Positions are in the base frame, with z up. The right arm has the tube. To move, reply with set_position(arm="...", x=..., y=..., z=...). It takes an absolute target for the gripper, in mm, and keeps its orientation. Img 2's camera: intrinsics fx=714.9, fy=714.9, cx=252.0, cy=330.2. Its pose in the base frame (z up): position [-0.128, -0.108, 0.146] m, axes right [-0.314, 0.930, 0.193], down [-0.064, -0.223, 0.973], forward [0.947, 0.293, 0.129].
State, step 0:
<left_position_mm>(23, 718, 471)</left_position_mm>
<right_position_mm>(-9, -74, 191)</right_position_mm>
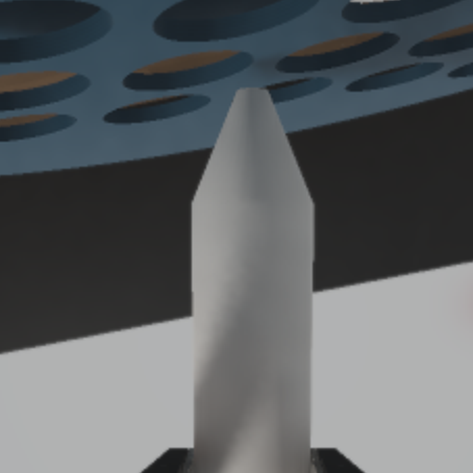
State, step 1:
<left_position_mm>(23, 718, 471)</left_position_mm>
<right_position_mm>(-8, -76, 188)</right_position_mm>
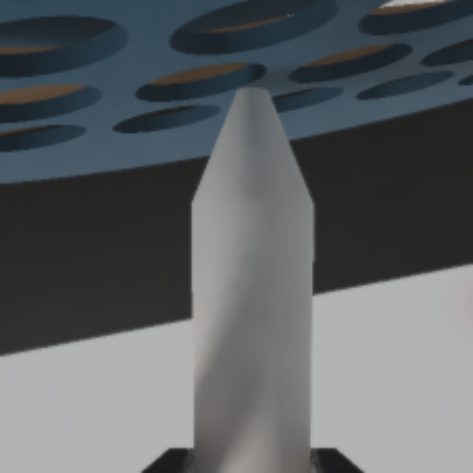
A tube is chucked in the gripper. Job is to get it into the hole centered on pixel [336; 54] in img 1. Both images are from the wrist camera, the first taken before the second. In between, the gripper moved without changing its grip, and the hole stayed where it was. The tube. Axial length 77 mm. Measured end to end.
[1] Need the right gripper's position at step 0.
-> (-9, -74, 191)

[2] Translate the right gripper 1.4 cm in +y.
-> set_position(arm="right", x=-8, y=-62, z=188)
